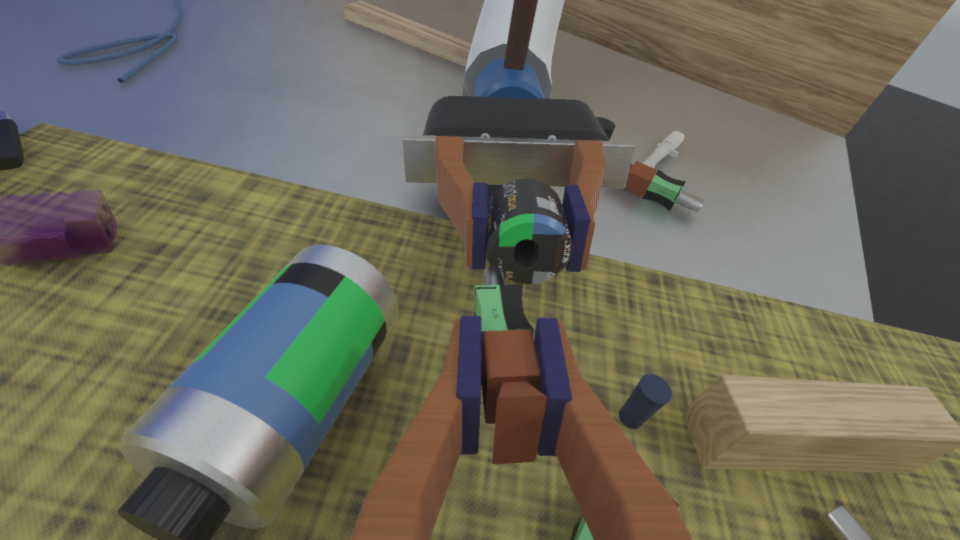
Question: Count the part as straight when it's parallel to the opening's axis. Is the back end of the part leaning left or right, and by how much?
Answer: Right, 5°
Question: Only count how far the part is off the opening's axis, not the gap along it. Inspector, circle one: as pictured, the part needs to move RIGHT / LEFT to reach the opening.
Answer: Right
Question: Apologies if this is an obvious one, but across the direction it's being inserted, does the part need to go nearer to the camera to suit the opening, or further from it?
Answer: nearer
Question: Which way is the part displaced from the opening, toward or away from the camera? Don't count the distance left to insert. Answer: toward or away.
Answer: away
